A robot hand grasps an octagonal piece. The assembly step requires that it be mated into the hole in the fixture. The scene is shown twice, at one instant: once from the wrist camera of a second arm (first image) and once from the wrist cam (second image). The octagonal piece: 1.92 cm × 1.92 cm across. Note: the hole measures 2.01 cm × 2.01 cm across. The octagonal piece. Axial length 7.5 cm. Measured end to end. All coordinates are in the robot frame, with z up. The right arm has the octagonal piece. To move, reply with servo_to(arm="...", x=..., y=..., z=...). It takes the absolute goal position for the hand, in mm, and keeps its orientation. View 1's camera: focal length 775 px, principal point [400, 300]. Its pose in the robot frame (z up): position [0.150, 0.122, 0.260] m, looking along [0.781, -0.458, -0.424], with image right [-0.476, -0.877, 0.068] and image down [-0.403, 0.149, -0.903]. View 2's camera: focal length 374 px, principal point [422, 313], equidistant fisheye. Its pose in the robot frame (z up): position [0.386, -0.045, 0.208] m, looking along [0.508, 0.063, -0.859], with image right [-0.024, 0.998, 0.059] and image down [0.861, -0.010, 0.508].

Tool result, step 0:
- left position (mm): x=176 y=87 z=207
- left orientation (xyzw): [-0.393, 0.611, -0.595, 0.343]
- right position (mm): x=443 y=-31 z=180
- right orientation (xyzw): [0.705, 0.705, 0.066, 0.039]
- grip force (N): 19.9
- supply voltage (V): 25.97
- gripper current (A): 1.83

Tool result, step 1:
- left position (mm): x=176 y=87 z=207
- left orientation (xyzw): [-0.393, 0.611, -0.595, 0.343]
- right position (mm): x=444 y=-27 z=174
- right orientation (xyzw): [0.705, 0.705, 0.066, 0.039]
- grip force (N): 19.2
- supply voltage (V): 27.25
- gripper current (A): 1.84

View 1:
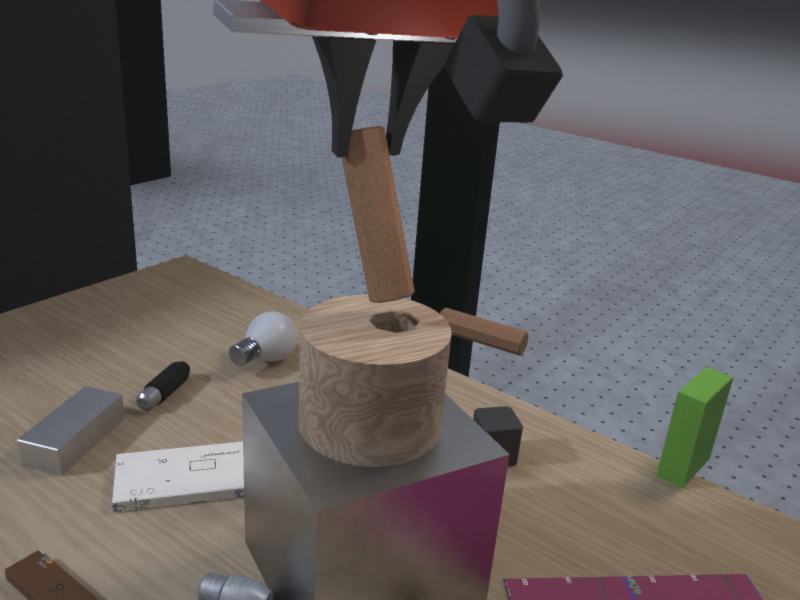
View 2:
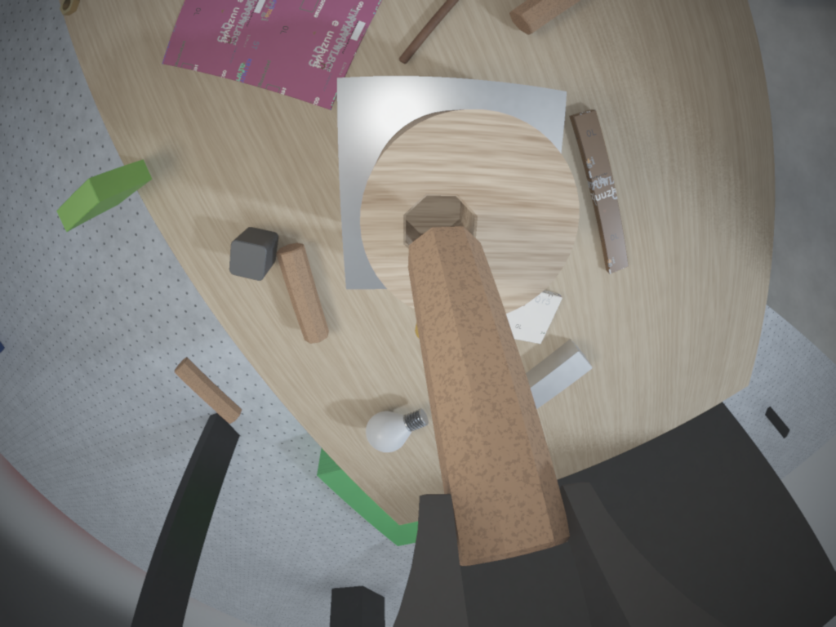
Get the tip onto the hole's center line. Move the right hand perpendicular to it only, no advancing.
servo_to(arm="right", x=441, y=-27, z=174)

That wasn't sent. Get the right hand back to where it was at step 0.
servo_to(arm="right", x=443, y=-31, z=180)
